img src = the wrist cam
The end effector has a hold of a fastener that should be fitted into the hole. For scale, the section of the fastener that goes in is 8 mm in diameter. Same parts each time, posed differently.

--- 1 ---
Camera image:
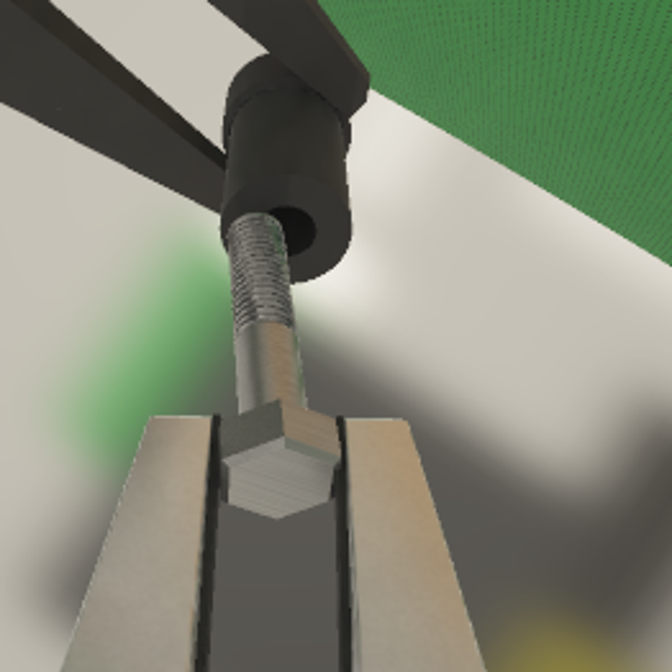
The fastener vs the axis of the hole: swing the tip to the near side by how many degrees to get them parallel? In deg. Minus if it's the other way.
-4
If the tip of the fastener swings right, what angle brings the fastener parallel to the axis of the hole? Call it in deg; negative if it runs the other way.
+5
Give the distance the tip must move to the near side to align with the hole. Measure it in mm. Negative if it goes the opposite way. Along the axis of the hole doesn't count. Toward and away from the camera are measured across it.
+0.1
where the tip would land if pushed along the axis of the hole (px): (255, 231)
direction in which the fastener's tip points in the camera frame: [-0.07, -0.55, 0.83]

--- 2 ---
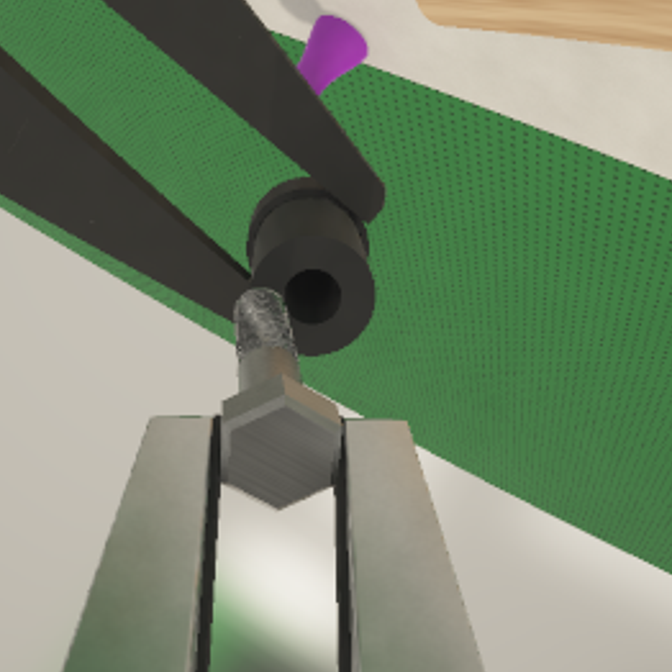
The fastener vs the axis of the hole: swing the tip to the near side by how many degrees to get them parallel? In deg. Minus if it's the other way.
-3
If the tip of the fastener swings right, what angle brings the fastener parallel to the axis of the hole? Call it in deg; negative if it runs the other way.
+4
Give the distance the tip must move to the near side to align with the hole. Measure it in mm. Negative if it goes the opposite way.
+2.1
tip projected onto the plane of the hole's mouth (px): (260, 310)
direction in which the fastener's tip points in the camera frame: [-0.05, -0.20, 0.98]

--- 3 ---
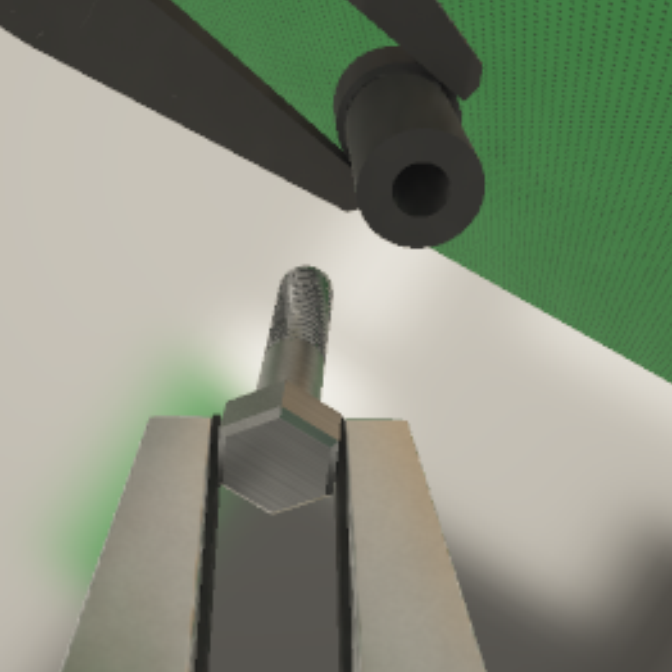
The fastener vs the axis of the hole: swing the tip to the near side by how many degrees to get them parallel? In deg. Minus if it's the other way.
+5
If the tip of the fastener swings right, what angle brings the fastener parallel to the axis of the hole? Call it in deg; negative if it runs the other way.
-4
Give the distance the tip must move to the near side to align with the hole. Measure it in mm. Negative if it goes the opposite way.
+11.2
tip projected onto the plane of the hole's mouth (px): (306, 279)
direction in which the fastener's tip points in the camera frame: [0.11, -0.30, 0.95]

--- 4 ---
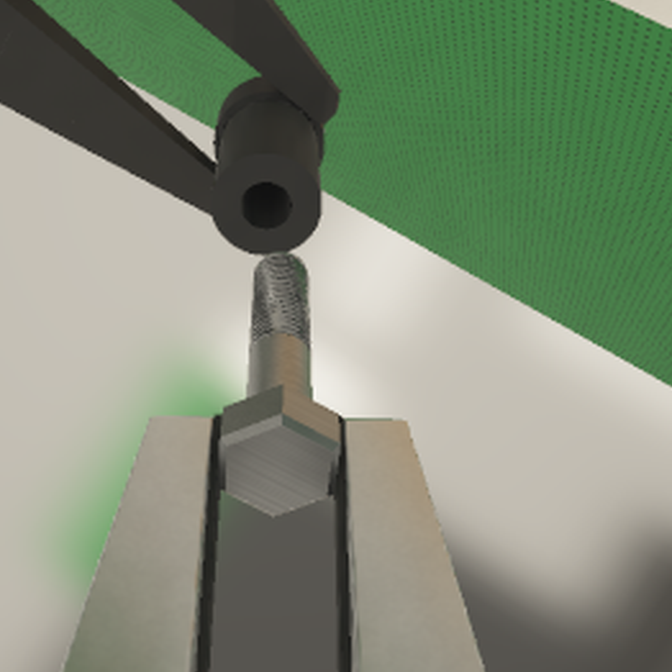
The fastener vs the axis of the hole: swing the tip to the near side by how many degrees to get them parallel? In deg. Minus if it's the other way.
0
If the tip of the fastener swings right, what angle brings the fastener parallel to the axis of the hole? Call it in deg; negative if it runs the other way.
0
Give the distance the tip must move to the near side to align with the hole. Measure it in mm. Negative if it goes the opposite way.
+0.5
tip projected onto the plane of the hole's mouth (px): (282, 209)
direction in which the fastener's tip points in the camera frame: [0.02, -0.37, 0.93]

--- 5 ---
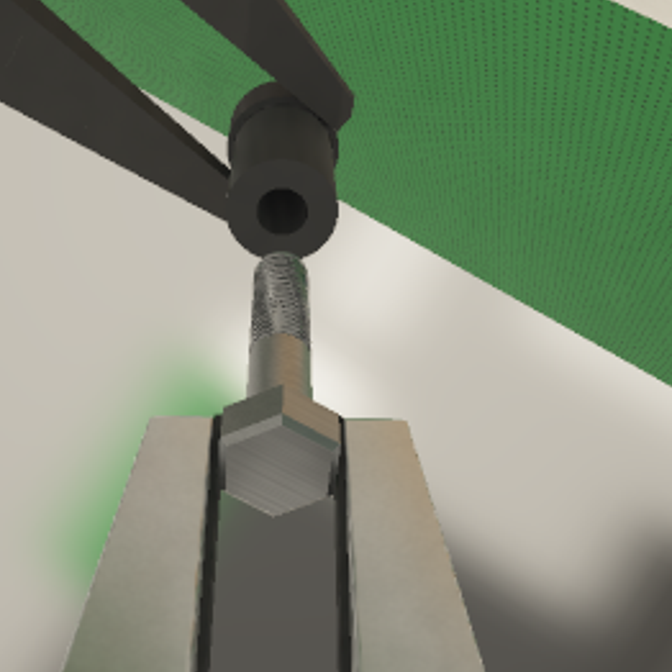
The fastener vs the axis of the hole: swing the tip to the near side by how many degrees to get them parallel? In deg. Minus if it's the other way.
0
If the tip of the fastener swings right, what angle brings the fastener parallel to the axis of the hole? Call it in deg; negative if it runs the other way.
0
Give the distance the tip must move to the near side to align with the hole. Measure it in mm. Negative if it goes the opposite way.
0.0
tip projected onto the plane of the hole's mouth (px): (282, 211)
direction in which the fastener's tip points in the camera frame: [0.02, -0.37, 0.93]

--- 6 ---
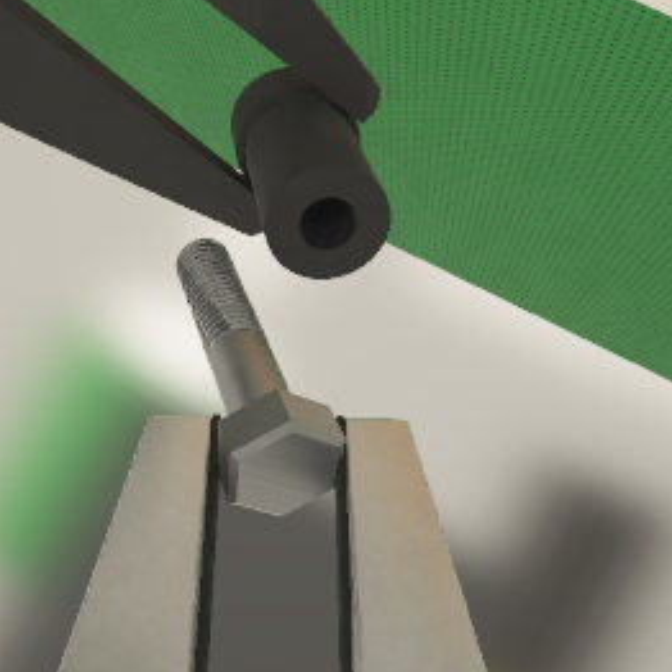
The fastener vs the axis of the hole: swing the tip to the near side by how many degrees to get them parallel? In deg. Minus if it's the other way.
-4
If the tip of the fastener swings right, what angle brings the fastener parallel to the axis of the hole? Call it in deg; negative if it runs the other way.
+7
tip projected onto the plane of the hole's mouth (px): (201, 252)
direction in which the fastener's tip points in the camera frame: [-0.26, -0.43, 0.86]

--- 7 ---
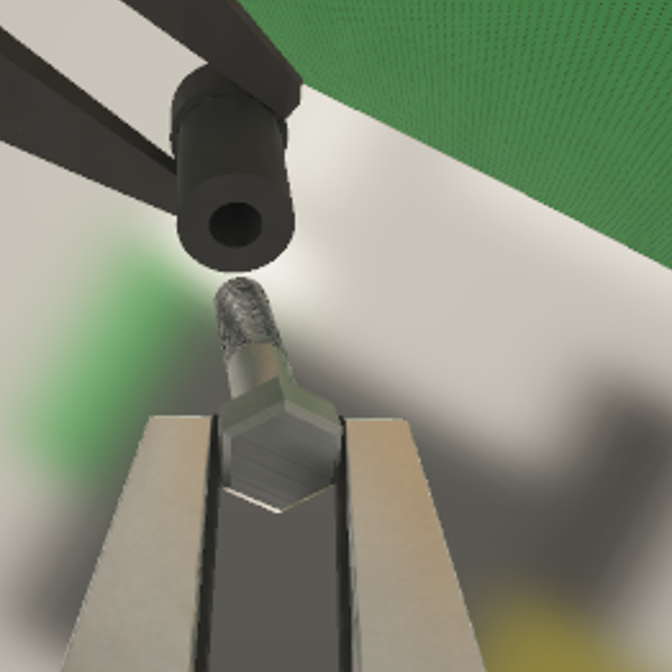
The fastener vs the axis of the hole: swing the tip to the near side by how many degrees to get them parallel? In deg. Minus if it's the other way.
+15
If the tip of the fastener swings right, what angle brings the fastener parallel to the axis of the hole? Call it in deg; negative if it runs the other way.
+4
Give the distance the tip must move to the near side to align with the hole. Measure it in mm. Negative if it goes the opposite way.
+3.8
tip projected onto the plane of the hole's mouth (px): (236, 245)
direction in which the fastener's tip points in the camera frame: [-0.12, -0.25, 0.96]

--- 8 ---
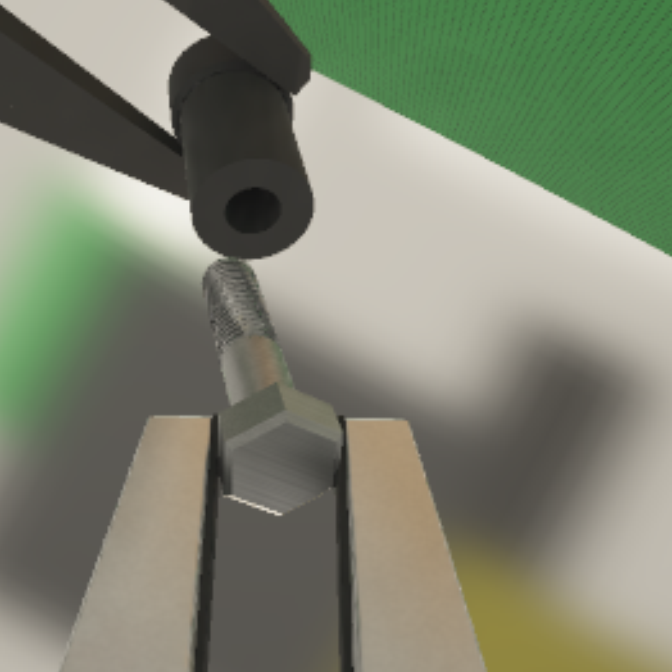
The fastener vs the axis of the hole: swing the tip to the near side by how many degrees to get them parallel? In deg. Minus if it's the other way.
+12
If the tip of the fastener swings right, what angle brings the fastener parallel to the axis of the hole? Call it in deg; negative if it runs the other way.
+4
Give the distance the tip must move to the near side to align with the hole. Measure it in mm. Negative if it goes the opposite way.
+4.3
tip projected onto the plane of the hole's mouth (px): (222, 239)
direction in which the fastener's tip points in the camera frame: [-0.16, -0.35, 0.92]
